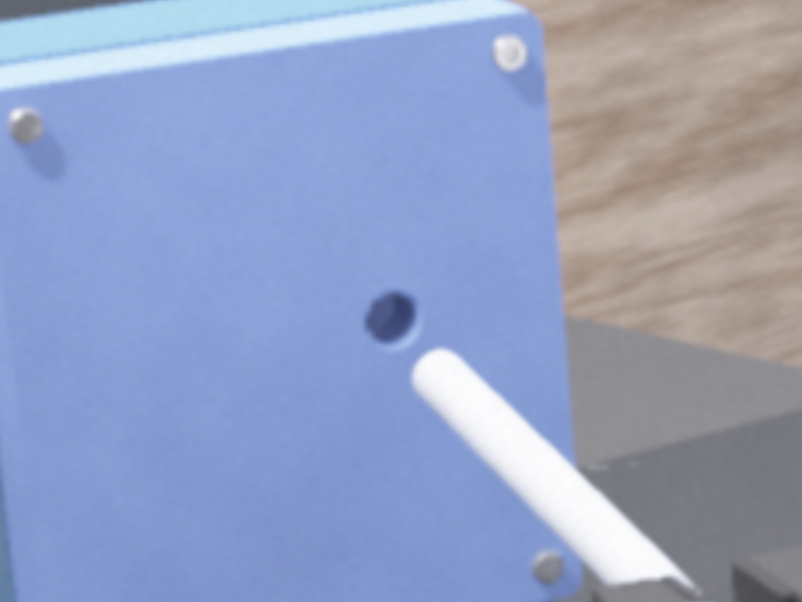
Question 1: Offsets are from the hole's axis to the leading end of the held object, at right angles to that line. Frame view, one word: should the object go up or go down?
up

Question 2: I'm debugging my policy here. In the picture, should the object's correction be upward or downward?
Upward

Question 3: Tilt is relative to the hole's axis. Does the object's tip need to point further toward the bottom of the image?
Yes

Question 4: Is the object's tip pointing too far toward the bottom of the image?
No

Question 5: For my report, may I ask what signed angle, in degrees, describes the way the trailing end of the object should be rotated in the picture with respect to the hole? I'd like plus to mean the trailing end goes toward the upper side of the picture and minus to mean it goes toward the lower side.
+5°
